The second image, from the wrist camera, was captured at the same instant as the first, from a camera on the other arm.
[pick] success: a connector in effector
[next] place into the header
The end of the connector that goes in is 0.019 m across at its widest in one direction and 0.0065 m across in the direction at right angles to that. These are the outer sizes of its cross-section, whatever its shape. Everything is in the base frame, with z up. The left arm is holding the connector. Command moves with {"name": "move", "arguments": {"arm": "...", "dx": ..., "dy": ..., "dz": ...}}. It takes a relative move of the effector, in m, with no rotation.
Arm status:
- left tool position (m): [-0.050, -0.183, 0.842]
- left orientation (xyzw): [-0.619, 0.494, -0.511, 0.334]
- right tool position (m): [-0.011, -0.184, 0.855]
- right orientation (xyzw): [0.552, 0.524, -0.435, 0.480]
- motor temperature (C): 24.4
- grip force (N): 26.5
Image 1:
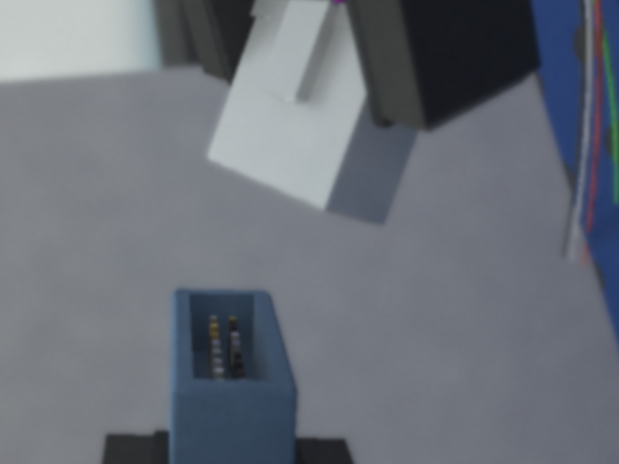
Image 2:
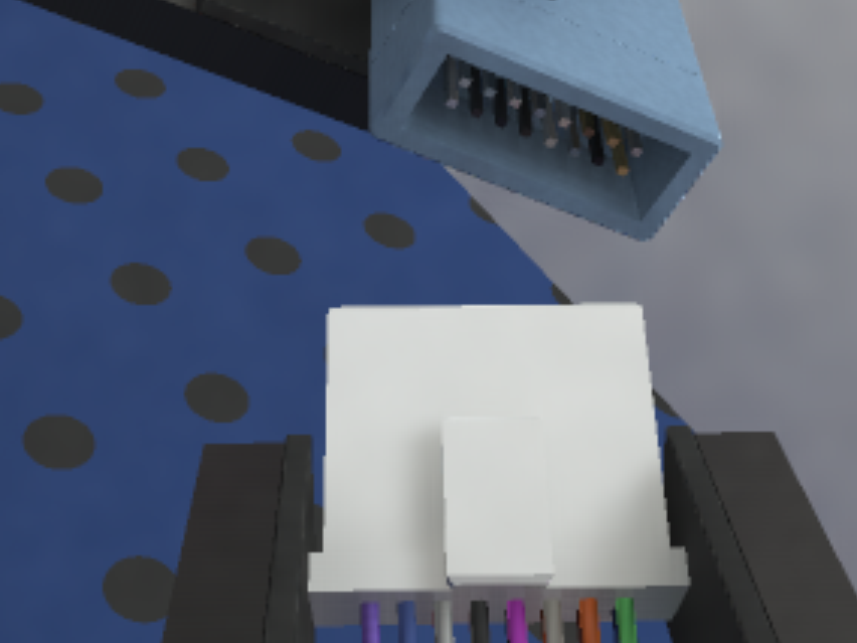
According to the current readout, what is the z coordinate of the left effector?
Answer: 0.842 m
